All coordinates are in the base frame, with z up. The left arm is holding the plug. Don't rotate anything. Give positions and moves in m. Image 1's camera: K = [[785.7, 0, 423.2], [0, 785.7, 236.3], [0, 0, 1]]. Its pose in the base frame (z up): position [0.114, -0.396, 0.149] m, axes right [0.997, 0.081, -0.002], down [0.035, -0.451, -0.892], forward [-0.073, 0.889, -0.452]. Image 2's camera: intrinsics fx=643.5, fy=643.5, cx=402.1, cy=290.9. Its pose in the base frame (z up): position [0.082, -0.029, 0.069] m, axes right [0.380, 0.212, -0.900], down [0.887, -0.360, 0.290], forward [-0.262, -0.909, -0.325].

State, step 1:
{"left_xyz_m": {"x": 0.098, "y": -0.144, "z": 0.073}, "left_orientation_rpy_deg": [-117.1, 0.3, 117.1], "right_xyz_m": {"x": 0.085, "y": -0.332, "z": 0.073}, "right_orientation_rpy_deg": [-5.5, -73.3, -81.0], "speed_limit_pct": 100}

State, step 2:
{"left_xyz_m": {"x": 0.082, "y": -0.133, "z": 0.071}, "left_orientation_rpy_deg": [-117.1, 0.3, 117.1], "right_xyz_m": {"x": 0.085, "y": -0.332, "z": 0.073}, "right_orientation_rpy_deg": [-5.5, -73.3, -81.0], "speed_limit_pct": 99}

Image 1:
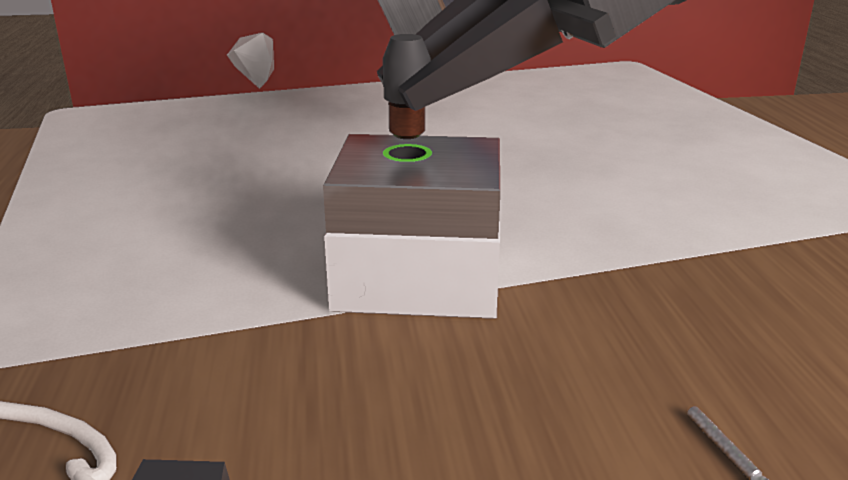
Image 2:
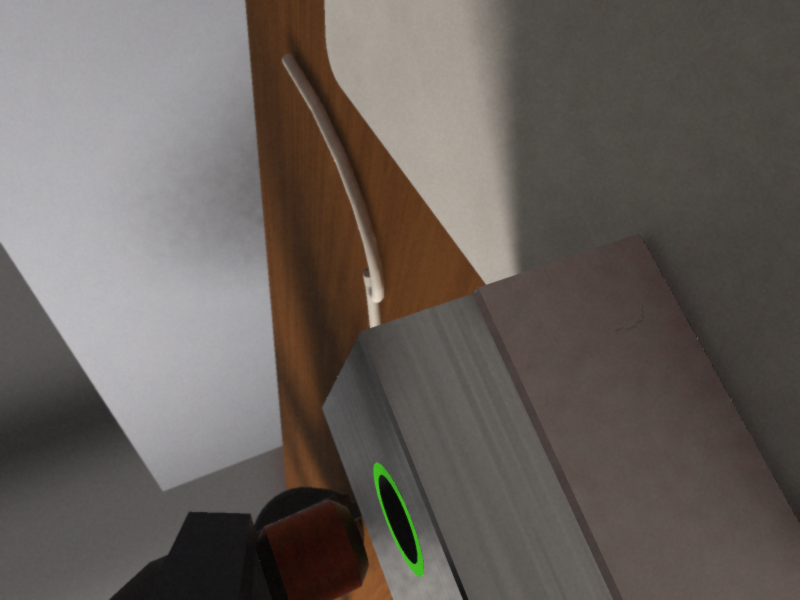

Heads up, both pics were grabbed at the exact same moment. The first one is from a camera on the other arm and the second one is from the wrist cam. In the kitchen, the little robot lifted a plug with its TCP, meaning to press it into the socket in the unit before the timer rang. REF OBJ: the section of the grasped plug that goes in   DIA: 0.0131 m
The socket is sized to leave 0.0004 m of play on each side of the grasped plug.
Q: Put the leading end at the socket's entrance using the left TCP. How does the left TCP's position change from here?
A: {"x": 0.000, "y": 0.000, "z": -0.007}

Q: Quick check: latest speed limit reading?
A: 99%
